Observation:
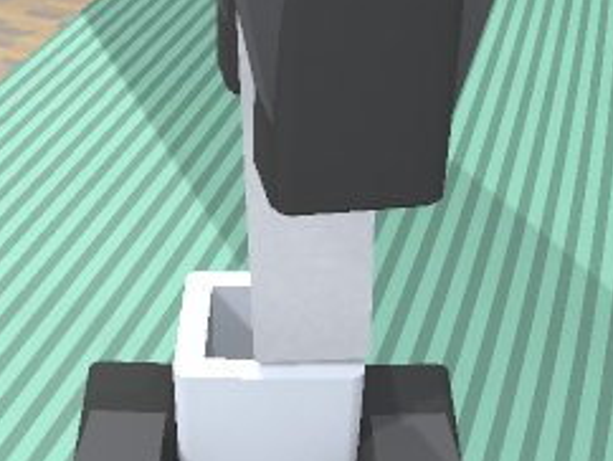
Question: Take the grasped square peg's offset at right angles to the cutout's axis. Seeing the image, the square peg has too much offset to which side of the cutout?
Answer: The right
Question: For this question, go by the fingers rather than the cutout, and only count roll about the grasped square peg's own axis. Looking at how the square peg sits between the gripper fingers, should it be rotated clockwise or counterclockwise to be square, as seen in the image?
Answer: Counterclockwise
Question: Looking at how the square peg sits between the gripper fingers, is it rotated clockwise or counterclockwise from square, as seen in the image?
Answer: Clockwise
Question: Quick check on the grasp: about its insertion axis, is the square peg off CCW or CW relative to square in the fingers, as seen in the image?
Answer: CW
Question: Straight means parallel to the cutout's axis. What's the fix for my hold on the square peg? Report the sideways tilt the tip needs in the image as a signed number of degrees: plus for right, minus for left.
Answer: -2°
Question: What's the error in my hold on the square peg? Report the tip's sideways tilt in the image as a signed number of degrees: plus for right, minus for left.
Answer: 2°
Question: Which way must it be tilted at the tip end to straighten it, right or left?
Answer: left
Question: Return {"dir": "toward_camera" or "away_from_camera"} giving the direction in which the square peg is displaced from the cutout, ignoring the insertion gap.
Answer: {"dir": "toward_camera"}
